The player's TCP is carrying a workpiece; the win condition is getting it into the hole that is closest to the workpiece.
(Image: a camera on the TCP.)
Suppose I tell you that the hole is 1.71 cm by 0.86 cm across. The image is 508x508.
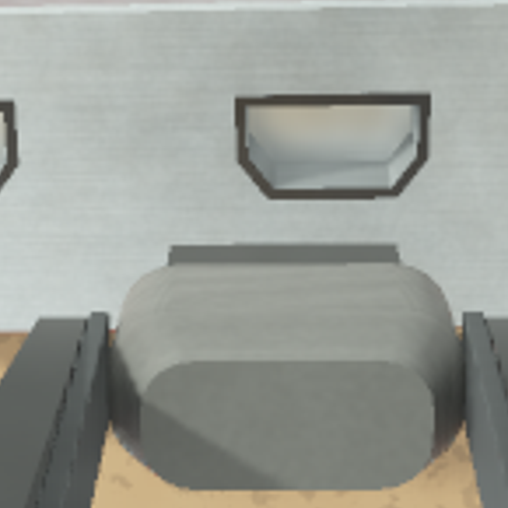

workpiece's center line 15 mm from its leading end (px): [285, 363]
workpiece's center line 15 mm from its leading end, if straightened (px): [283, 374]
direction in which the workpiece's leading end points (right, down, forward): [0.03, -0.31, 0.95]
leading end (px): [283, 296]
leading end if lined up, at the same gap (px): [349, 329]
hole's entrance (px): [332, 147]

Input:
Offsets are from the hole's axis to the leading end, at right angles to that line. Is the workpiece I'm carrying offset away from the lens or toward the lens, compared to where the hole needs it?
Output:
It's offset toward the lens.

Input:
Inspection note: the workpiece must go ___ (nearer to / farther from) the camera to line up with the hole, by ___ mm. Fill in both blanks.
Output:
Farther from, 2.9 mm

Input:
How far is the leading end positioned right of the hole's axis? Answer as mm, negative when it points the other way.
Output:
-4.8

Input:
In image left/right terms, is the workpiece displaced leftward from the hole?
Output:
Yes
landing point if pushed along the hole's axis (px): [283, 121]

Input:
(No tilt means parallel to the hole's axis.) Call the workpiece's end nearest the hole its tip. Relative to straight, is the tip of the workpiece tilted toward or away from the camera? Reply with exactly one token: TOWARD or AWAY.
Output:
AWAY

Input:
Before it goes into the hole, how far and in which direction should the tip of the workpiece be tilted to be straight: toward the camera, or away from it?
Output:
3.0° toward the camera
